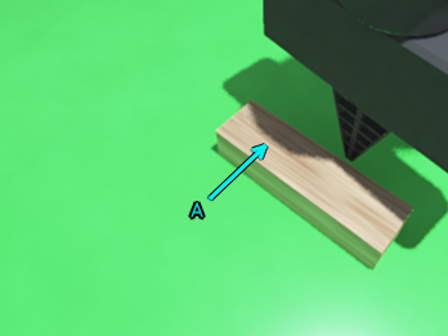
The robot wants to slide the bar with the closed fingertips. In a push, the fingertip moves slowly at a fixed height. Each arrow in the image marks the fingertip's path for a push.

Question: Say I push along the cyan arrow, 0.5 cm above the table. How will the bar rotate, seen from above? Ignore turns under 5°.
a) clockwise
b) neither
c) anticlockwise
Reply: a
